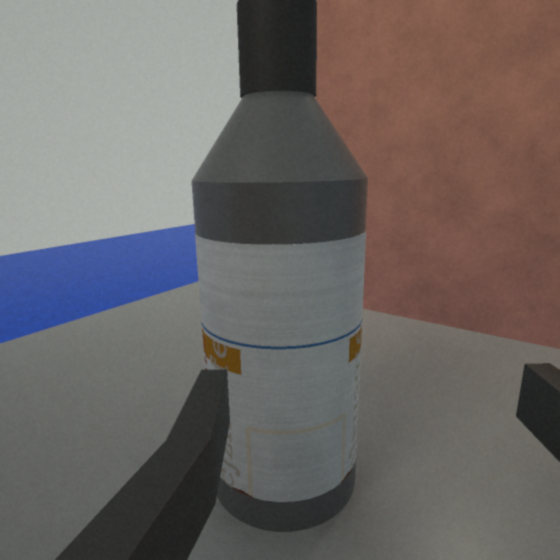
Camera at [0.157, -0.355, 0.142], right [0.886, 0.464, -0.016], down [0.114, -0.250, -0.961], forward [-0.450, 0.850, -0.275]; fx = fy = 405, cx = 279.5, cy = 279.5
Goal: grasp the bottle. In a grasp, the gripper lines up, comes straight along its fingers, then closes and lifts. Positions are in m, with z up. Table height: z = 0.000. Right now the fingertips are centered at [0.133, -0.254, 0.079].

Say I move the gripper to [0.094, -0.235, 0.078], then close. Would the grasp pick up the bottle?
No.

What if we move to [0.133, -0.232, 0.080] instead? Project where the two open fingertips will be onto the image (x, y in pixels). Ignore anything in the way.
[266, 361] and [517, 356]

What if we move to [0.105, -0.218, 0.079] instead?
[221, 333] and [433, 329]

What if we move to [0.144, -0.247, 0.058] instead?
[274, 457] and [548, 451]
